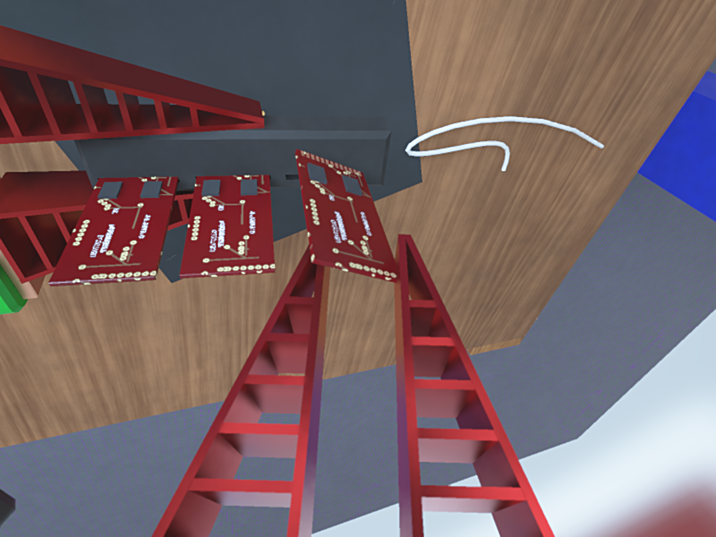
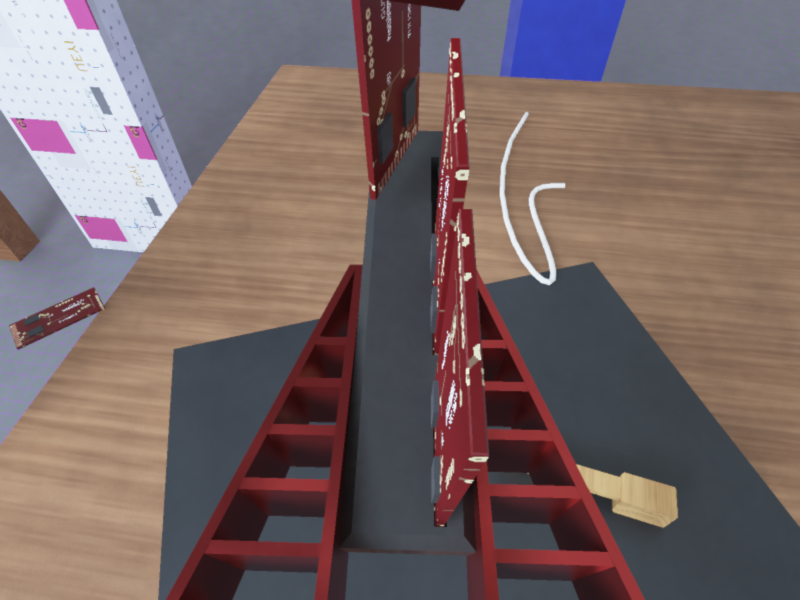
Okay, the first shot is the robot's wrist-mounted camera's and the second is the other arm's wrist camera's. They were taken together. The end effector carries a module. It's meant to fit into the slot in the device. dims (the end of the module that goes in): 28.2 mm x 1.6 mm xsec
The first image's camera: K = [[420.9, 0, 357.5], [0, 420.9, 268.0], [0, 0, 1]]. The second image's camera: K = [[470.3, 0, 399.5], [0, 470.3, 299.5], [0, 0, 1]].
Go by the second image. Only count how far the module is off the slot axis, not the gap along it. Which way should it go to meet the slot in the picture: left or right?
Right

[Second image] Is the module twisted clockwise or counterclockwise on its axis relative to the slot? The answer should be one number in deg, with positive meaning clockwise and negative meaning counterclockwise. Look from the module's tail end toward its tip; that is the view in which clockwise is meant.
+21.8

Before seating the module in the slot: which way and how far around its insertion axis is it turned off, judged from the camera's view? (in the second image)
clockwise 21.8°

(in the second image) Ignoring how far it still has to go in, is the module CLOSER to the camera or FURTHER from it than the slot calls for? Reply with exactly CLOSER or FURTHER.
FURTHER

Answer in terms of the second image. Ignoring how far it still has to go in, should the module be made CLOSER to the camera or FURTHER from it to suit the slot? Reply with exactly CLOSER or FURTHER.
CLOSER

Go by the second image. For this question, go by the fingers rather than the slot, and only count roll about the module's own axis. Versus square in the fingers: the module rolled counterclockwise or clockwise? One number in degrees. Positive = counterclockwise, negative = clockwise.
-26.3
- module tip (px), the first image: (330, 162)
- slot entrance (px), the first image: (320, 176)
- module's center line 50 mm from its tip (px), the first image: (352, 245)
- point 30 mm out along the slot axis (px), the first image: (330, 219)
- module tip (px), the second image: (395, 163)
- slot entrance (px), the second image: (435, 193)
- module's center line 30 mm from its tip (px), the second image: (392, 56)
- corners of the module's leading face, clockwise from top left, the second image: (412, 130), (418, 131), (375, 200), (370, 199)
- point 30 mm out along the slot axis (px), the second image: (442, 98)
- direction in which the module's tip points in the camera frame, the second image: [0.01, 0.52, 0.86]
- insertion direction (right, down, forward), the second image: [0.01, 0.52, 0.86]
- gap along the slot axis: 8.5 mm
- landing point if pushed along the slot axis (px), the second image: (396, 186)
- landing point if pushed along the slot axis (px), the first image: (327, 152)

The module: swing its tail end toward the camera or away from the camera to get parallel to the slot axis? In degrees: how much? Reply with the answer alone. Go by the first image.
0.0°
